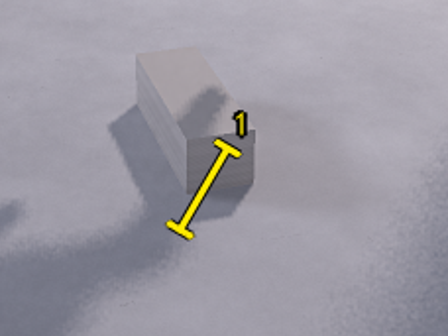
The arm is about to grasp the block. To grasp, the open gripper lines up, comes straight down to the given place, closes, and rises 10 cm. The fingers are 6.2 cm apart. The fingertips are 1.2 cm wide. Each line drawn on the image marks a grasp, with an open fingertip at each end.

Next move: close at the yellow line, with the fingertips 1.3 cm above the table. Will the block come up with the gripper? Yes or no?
No
